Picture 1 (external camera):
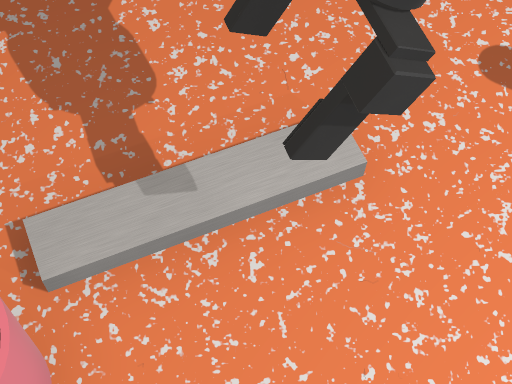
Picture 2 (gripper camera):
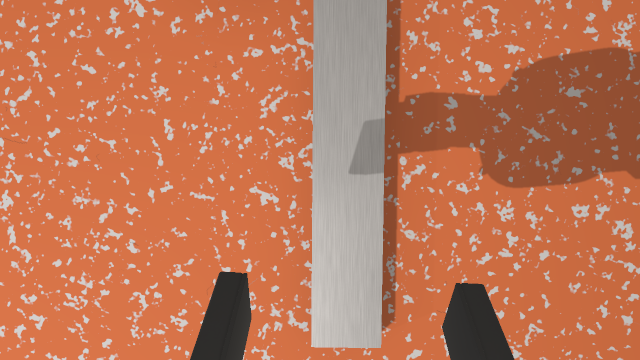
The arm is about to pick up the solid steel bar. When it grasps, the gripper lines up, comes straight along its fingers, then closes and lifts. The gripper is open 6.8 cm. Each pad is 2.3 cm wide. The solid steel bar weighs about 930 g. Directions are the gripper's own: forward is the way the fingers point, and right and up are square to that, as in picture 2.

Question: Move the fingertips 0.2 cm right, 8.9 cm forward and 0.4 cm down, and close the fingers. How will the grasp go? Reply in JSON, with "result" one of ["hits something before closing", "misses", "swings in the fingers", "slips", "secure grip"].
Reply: {"result": "secure grip"}
